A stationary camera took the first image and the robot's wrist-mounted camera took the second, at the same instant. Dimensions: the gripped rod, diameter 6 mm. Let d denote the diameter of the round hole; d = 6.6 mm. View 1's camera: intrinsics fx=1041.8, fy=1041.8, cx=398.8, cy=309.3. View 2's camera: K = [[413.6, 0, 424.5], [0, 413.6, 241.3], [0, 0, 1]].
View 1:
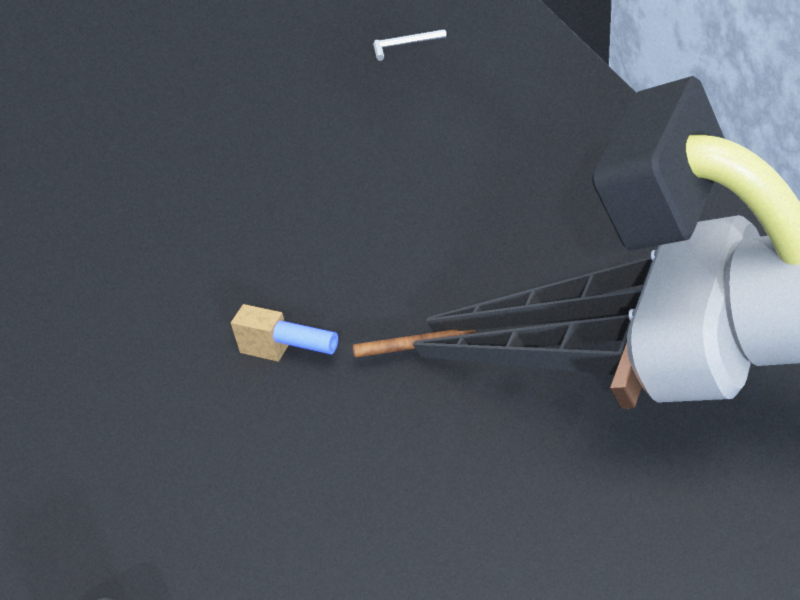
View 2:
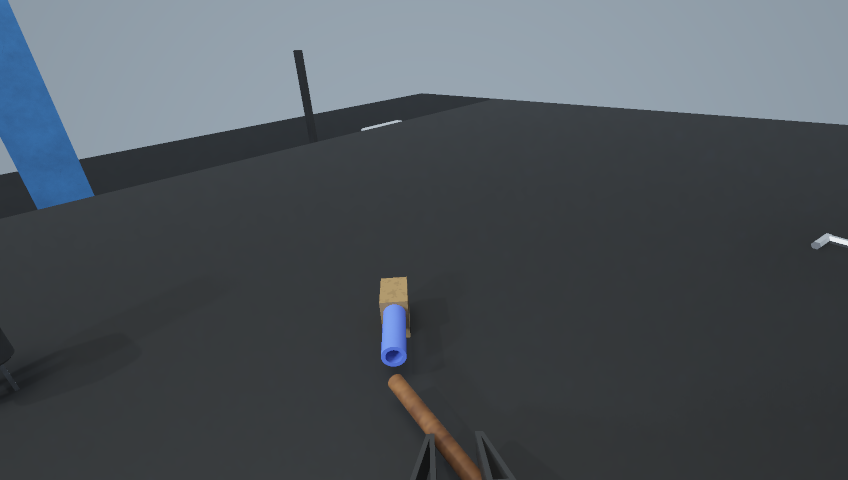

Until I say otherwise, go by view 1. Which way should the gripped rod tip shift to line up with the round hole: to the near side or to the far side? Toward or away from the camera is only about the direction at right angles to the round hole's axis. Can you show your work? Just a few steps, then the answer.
View 1: tip at [353, 351], round hole at [333, 343]
View 2: tip at [394, 379], round hole at [393, 356]
Let g be the gap along the axis, d the offset away from view 1's camera, and s the offset downward in view 1
s ≈ 1.4 mm
In view 1 it looks 9.6 mm out along the axis: 0.93 g + 0.38 d = 9.6
In view 2 it looks 0.2 mm across the axis (right is positive): 0.7 d - 0.71 s = 0.2
Solving: g = 9.6 mm, d = 1.7 mm
So: near side
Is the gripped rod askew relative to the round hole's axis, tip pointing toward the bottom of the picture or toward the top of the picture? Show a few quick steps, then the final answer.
Tip at [353, 351]
50 mm back along its center line: [461, 334]
If it were straight, that would be at [458, 374]
The difference has a component of 40.2 px toward the top of the picture
At about 2.25 px/mm, that's 40.2 / 2.25 = 17.9 mm
Its tail end leans asin(17.9 / 50) = 21° that way, so its tip points toward the bottom of the picture
So: down
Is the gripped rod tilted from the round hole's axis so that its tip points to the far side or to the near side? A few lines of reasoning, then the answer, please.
If it were straight, the gripped rod would be seen about 69° from end-on
It's seen about 93° from end-on
Its tail end leans 93 - 69 = 24° to the far side, so its tip points to the near side
So: near side
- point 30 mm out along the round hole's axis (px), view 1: [394, 357]
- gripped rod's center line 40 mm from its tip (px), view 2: [463, 465]
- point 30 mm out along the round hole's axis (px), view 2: [392, 421]
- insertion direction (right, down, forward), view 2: [-0.06, -0.45, 0.89]
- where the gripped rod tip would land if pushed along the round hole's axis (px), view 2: [394, 361]
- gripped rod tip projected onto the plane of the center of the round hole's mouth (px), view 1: [333, 346]
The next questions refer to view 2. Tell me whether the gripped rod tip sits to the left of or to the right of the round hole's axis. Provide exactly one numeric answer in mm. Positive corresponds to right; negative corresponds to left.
0.2
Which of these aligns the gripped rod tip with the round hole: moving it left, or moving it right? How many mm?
left, 0.2 mm
